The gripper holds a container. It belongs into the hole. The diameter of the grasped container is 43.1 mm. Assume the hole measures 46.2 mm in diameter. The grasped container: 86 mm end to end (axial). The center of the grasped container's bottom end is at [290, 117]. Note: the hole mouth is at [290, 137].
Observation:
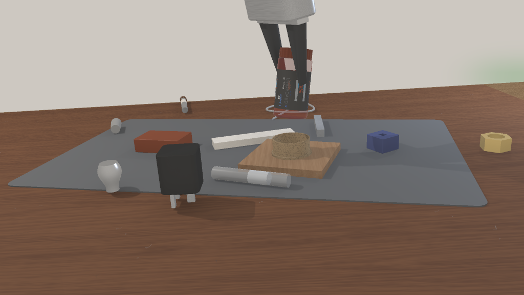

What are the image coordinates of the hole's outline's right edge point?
[308, 137]
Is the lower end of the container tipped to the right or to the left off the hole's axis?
left
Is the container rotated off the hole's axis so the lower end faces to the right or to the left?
left
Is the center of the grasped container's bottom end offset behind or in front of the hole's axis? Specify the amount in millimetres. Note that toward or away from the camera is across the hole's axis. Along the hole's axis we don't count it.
Can't tell exactly from this view: somewhere between 8.0 mm in front and 10.0 mm behind. I'd look again from closer, or from another side.
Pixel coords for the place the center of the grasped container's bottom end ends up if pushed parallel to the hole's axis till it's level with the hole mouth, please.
[290, 137]
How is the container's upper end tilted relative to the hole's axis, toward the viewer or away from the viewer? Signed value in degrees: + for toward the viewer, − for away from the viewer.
-9
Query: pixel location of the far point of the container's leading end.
[289, 115]
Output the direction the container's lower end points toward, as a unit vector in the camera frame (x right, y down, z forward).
[-0.08, 0.98, 0.18]
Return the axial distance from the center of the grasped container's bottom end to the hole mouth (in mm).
27.8 mm
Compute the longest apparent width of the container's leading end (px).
30 px
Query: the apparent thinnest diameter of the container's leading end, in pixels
3 px
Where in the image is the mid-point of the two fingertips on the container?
[293, 82]
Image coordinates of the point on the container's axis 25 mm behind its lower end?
[291, 97]
